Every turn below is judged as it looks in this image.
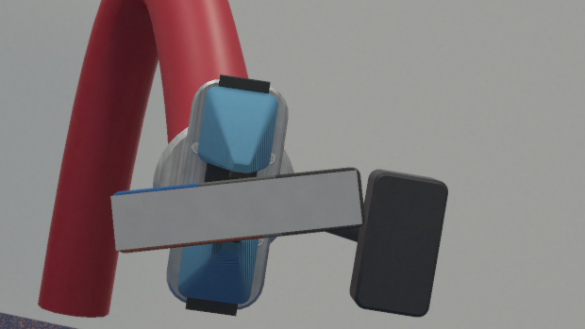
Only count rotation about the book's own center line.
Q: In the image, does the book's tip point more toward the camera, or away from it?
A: toward

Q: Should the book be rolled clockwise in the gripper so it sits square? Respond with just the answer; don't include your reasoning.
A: yes

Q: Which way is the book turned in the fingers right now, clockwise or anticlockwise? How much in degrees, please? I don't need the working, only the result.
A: anticlockwise, 14°
